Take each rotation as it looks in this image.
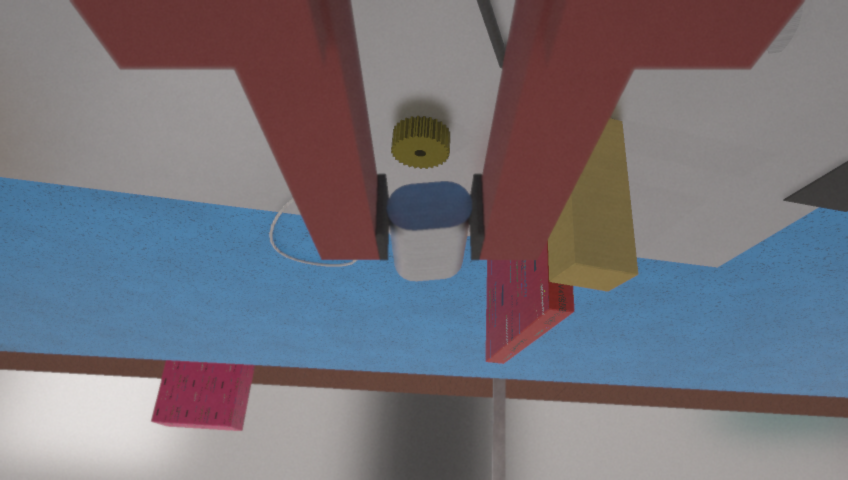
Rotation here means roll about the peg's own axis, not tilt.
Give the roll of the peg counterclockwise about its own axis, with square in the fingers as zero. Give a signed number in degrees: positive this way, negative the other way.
5
